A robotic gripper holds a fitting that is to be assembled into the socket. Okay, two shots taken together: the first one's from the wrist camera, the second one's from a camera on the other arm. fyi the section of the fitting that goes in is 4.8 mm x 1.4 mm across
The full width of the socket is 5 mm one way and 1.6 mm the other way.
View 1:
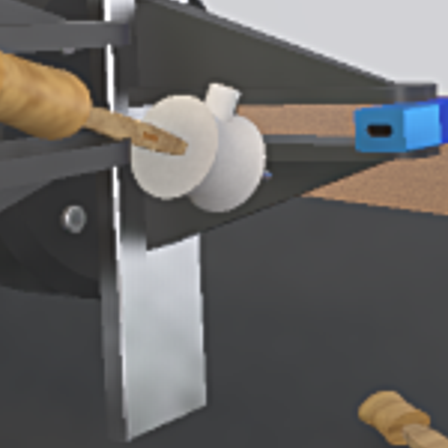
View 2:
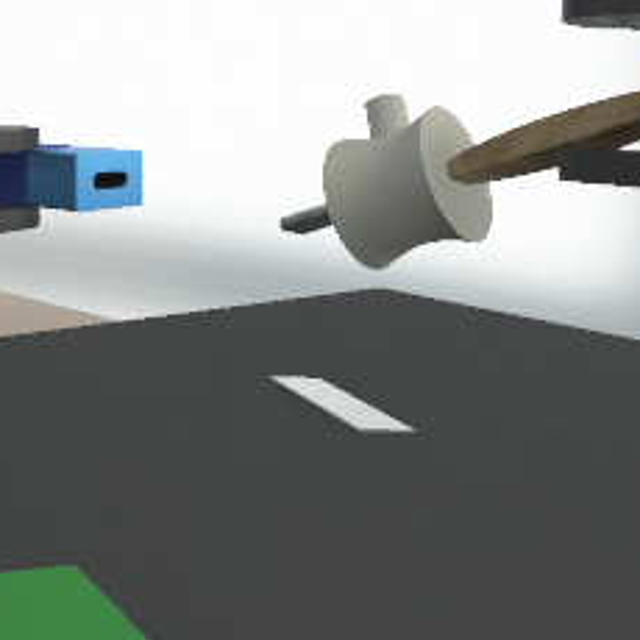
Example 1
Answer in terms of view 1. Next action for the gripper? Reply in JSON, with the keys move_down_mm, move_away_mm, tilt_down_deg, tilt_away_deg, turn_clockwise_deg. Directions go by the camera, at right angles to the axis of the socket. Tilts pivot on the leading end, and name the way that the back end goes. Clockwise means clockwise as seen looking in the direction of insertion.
{"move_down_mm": -3.1, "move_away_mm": -0.2, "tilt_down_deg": 17, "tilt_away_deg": 13, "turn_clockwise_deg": -12}
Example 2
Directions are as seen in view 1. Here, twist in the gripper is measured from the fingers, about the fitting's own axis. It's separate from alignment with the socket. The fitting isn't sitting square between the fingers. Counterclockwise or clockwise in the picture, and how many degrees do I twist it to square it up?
Counterclockwise, 11°
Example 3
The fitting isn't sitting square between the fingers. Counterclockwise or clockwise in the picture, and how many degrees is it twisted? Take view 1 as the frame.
Clockwise, 11°
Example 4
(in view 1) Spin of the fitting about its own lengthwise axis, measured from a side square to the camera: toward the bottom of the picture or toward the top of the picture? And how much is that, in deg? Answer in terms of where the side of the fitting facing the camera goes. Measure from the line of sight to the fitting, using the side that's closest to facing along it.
Unclear from this view: probably between 8 deg up and 22 deg down. I'd look again from closer, or from another side.
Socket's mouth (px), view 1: (379, 130)
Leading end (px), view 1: (257, 174)
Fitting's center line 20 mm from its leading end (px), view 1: (169, 144)
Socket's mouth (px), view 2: (110, 180)
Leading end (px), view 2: (291, 226)
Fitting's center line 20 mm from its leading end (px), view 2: (465, 170)
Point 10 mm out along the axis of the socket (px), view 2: (167, 185)
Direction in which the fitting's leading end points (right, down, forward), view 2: [-0.80, 0.33, 0.50]
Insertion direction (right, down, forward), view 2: [-0.75, 0.00, 0.67]
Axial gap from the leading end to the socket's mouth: 28.5 mm
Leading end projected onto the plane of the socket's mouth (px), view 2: (112, 205)
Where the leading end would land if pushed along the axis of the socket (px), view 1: (381, 149)
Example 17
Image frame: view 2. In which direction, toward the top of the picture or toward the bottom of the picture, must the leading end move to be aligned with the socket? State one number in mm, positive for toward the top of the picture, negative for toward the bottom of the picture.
+3.0
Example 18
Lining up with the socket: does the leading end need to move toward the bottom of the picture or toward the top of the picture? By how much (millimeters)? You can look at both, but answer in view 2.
Up, 3.0 mm
